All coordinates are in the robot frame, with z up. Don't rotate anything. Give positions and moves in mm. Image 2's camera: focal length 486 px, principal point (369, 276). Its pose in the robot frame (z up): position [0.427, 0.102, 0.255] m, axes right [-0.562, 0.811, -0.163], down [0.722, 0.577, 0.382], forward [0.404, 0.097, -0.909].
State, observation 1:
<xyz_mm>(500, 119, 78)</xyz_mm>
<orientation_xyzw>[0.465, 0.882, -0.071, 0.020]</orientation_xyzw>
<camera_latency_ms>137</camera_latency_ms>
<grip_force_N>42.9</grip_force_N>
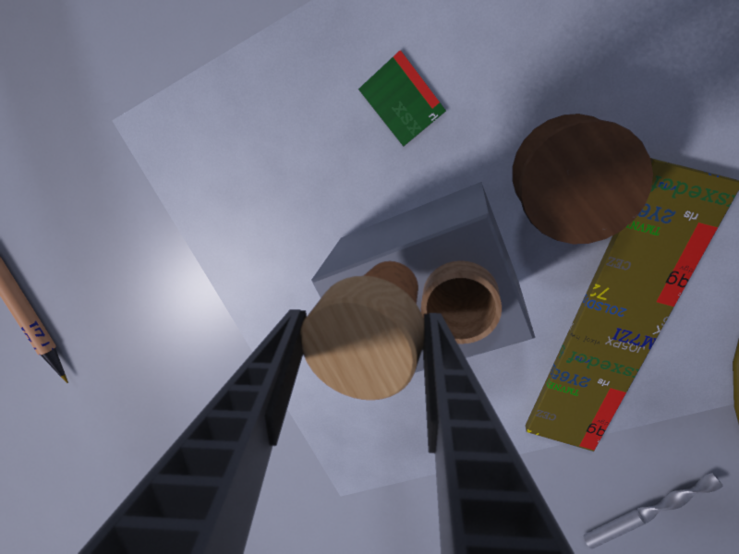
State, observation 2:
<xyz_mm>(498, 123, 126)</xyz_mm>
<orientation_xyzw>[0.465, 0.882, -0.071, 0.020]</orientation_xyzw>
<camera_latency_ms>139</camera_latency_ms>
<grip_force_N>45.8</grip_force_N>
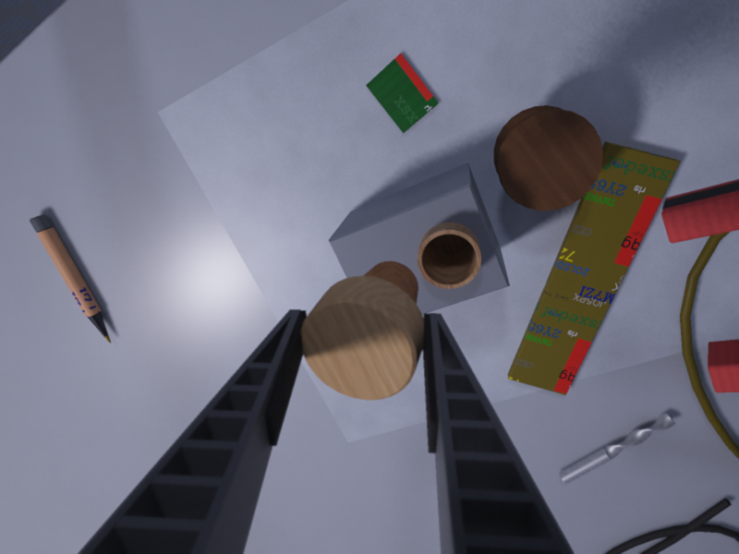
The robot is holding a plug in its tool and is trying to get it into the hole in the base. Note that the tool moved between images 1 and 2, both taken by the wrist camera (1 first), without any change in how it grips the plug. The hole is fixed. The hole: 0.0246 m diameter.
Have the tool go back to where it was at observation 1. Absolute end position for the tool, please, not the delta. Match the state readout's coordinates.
(500, 119, 78)

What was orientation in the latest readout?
[0.465, 0.882, -0.071, 0.020]

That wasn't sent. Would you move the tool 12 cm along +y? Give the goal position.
(498, 243, 126)
